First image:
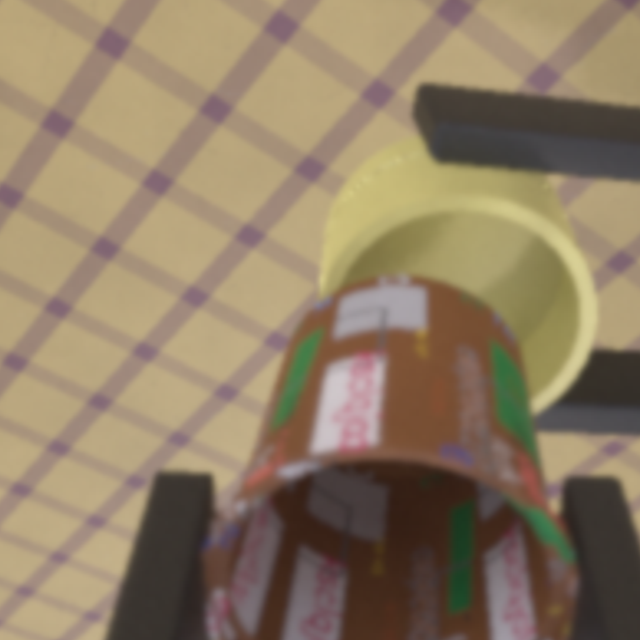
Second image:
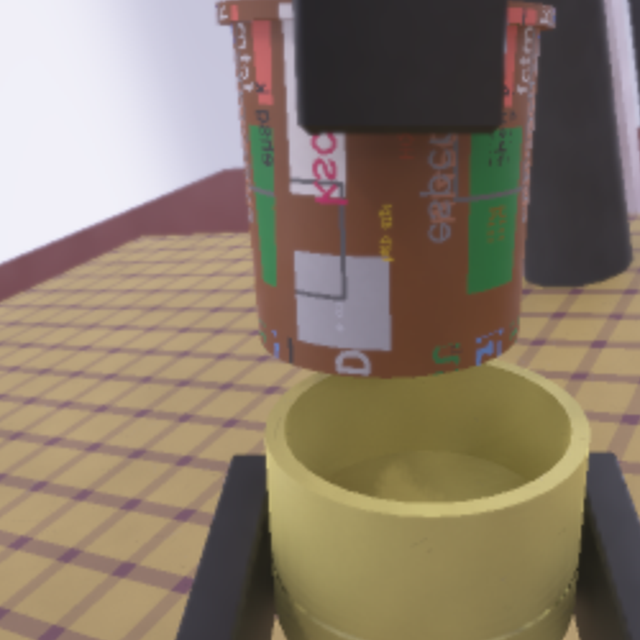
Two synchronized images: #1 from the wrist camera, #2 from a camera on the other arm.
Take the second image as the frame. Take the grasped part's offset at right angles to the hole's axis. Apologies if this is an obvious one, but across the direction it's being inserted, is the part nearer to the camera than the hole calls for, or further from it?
further
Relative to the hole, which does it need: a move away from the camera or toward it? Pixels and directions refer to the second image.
toward
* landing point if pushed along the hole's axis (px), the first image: [402, 346]
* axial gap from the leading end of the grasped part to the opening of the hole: 0.0086 m
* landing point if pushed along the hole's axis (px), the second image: [390, 391]
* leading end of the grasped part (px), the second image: [390, 327]
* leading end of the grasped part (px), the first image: [403, 382]
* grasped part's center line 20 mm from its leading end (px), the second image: [389, 164]
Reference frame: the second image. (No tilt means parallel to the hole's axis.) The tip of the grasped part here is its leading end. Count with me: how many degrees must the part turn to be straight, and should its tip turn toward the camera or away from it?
3.5 degrees, away from the camera.
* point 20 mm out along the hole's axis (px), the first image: [469, 411]
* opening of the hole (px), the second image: [428, 417]
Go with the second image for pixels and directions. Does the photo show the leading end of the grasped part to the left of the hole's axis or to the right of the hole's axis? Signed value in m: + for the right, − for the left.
-0.0047
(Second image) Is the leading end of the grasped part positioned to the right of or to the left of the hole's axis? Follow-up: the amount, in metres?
left, 0.0047 m
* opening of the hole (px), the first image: [457, 323]
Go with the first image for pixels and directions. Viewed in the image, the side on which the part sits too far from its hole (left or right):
Left
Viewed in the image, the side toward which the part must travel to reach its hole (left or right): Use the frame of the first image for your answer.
Right
